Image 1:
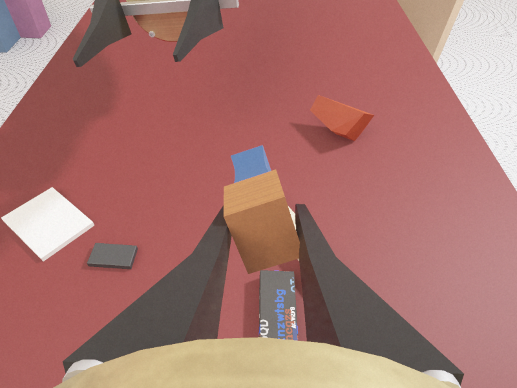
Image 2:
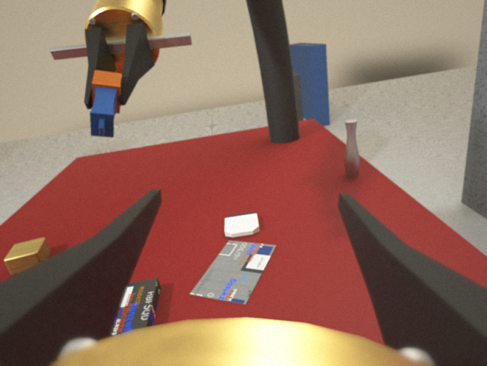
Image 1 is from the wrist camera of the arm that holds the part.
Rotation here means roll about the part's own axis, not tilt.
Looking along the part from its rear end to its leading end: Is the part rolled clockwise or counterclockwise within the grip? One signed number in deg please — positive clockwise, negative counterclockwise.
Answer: -18.6
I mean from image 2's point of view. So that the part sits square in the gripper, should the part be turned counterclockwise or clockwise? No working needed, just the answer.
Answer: counterclockwise
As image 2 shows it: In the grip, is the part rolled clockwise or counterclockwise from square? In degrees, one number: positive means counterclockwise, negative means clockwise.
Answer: -18.6
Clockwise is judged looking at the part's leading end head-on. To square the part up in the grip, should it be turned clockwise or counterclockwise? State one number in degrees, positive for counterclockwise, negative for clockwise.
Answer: 18.6
